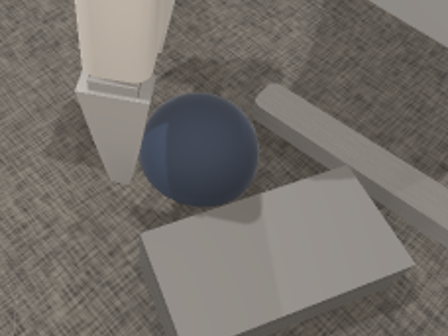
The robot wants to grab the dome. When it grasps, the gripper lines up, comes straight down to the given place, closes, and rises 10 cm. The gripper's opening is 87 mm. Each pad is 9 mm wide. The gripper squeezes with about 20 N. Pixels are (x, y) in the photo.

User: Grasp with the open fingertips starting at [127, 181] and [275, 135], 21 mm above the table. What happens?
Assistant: It slips out of the fingers as they lift.
